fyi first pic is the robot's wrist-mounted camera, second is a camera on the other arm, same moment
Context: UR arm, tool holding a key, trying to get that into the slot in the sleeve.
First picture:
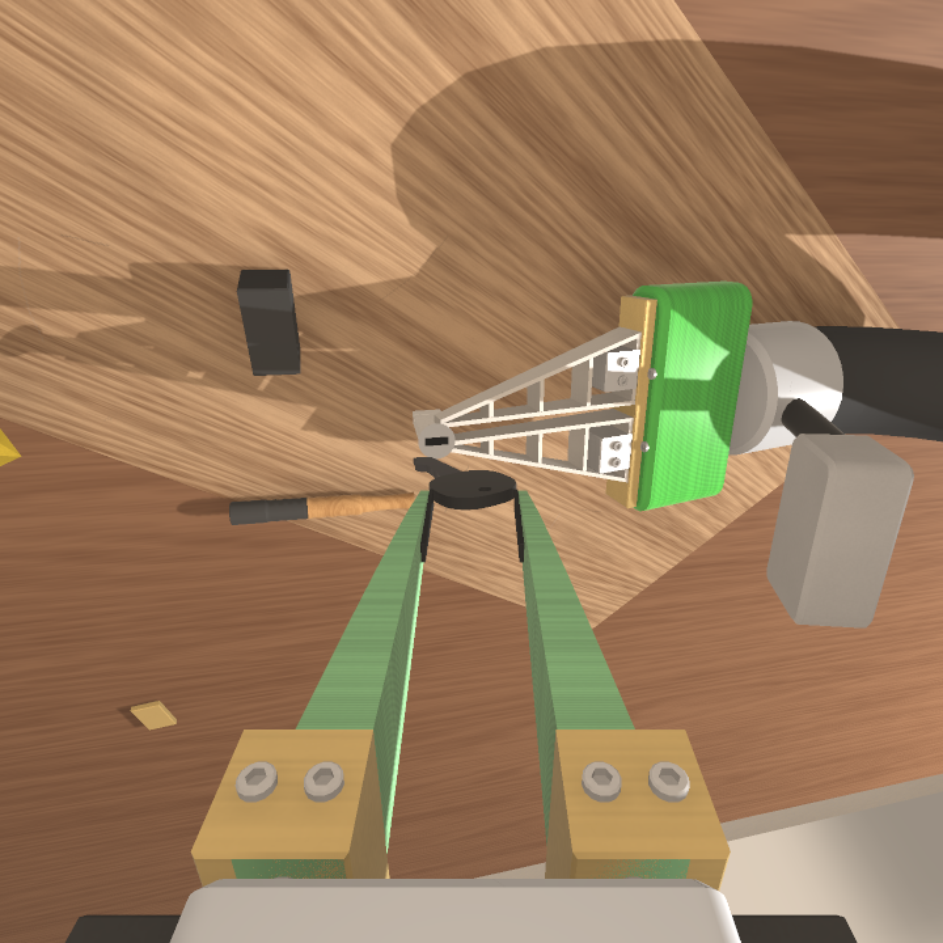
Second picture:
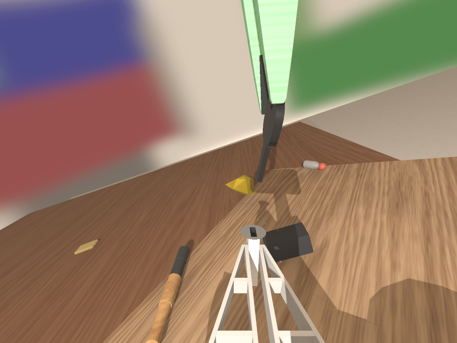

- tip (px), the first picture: (416, 460)
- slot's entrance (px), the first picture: (436, 441)
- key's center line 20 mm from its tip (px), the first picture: (444, 474)
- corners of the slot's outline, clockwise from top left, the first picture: (424, 438), (448, 436), (448, 444), (425, 446)
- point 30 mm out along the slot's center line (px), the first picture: (448, 469)
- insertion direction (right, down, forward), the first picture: [-0.20, -0.38, 0.90]
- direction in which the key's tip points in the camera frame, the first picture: [-0.52, -0.24, 0.82]
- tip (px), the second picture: (257, 180)
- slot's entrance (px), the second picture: (253, 231)
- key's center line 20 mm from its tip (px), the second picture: (264, 151)
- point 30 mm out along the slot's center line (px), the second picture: (255, 182)
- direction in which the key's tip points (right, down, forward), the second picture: [-0.09, 0.78, 0.61]
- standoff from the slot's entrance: 27 mm
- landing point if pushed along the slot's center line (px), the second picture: (256, 221)
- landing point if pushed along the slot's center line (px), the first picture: (409, 436)
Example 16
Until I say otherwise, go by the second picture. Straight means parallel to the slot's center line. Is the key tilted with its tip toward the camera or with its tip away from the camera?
It's tilted 19° with its tip away from the camera.
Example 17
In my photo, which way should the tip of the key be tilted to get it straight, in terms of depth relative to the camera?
Toward the camera
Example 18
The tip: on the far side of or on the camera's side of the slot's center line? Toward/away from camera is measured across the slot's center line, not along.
far side
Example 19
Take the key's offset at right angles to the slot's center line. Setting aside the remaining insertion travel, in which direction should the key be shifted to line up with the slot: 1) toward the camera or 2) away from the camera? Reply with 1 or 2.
1
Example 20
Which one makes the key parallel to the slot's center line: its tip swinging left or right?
right
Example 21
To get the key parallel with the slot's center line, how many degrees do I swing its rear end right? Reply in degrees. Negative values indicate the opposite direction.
-8
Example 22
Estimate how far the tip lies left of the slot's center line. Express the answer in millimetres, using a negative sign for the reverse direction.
-1
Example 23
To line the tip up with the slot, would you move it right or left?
left
